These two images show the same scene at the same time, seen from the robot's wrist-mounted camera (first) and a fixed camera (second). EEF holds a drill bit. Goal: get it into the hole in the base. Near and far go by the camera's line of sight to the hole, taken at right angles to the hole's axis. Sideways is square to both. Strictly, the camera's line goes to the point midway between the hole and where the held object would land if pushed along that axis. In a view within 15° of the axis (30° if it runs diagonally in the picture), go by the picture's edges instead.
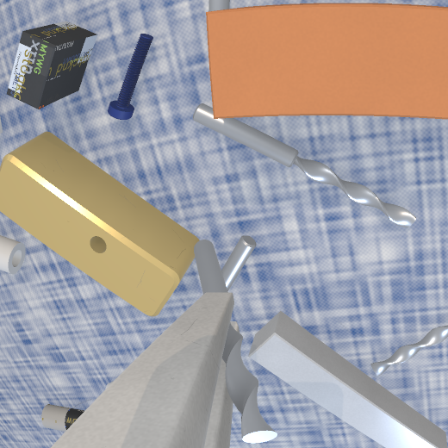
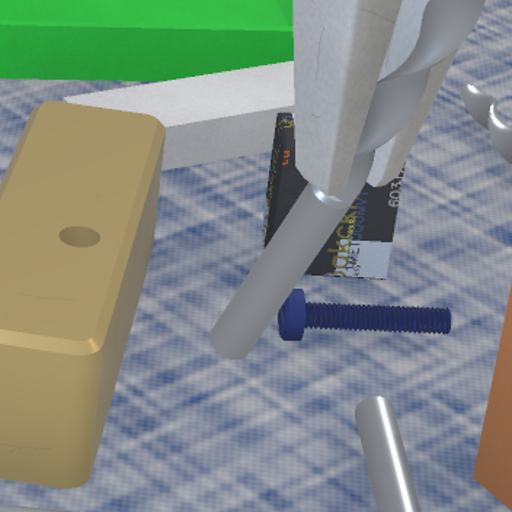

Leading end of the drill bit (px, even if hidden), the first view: [203, 248]
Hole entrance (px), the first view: [98, 244]
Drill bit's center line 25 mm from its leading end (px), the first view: [212, 283]
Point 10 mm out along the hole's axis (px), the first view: [85, 259]
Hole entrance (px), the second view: [79, 236]
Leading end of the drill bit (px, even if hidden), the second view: [228, 344]
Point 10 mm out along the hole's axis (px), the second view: [84, 184]
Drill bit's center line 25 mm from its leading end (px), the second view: [294, 246]
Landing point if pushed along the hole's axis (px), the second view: [225, 368]
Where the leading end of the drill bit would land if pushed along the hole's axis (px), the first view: [207, 241]
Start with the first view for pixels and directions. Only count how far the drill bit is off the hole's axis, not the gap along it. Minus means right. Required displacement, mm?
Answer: 29.8 mm
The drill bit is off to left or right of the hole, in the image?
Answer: Right
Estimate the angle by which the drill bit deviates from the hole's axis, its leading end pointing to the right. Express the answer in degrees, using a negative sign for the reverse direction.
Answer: -14
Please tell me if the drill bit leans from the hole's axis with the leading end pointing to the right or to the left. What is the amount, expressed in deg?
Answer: Left, 14°
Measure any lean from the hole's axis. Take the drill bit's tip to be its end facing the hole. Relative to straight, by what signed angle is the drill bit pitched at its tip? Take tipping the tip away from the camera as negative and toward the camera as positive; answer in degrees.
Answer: -20°
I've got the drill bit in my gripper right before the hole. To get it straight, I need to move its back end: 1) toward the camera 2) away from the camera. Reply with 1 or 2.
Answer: 2
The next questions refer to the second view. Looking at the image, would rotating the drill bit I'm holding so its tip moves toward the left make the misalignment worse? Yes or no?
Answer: Yes
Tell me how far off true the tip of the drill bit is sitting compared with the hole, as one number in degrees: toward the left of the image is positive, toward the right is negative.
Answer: 17°
